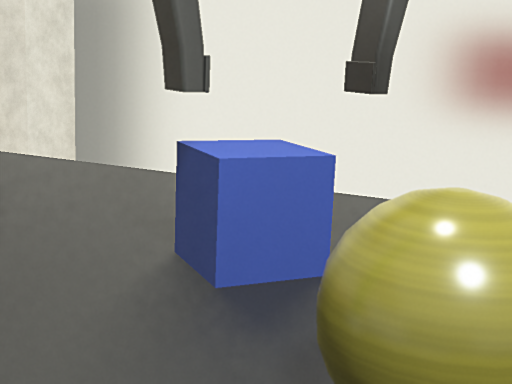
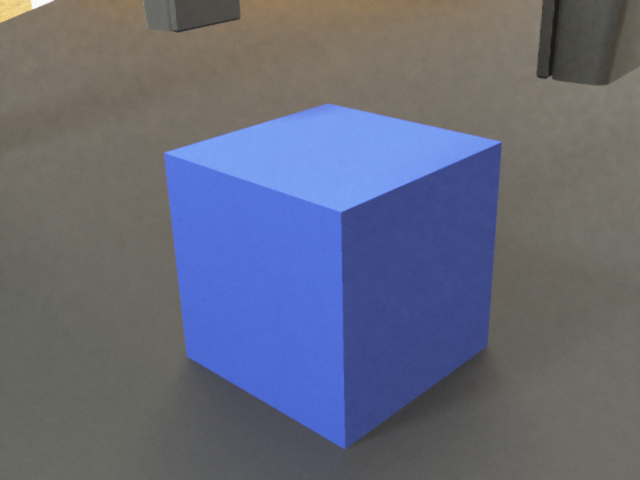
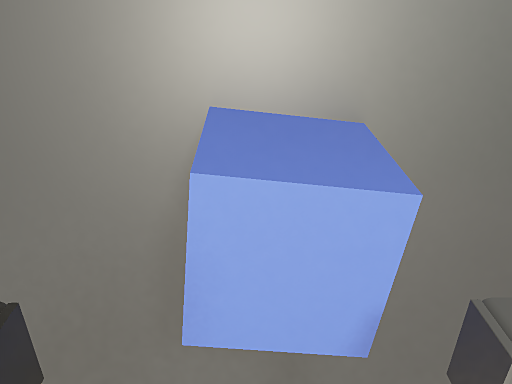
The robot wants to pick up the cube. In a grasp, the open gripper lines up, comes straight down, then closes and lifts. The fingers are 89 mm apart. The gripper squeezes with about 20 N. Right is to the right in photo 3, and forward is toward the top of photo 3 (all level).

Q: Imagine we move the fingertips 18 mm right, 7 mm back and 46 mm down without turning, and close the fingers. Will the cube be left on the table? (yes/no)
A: no

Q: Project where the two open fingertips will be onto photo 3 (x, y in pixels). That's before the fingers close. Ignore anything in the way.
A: (162, 242) and (440, 241)

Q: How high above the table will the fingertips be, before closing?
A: 38 mm
